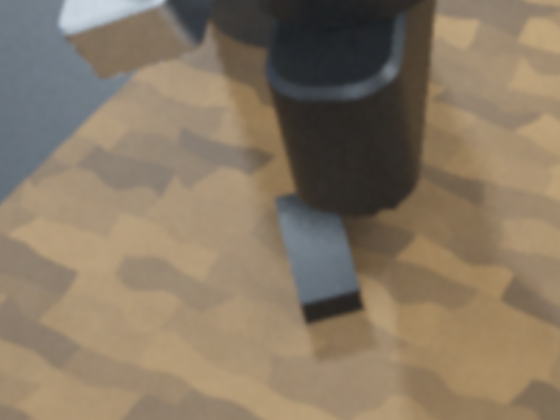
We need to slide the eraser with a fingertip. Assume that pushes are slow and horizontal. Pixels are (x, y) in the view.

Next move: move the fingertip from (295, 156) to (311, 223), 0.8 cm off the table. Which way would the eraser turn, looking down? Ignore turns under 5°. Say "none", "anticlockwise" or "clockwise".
none
